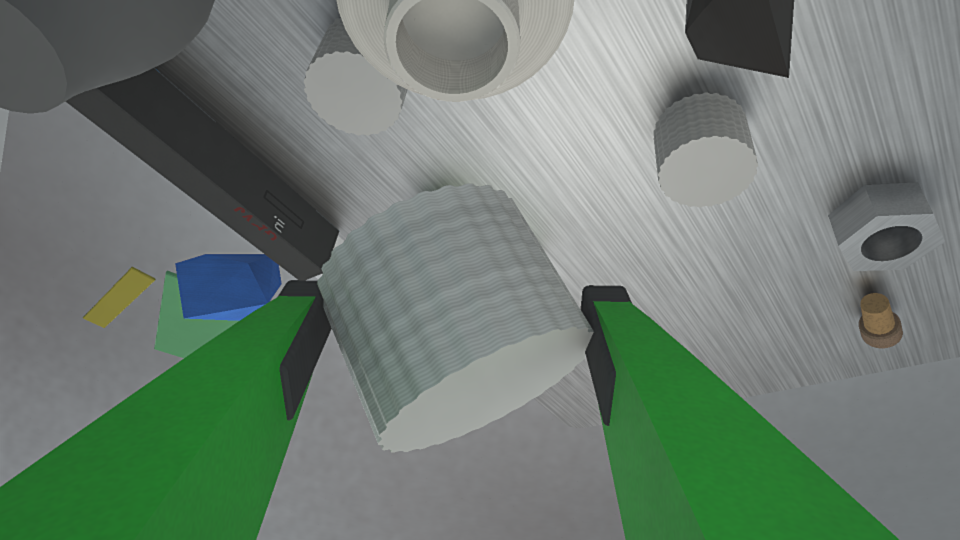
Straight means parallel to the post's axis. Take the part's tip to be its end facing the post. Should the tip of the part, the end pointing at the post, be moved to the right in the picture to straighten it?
Yes

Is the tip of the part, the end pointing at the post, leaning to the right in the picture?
No

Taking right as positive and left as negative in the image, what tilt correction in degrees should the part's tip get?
28°

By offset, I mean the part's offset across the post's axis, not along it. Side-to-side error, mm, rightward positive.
-2.7 mm

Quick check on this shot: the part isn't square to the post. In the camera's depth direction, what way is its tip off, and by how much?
Toward the camera, 6°

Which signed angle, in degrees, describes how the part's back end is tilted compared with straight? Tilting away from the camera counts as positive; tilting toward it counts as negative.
+6°

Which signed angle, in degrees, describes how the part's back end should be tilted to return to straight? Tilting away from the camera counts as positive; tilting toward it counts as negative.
-6°
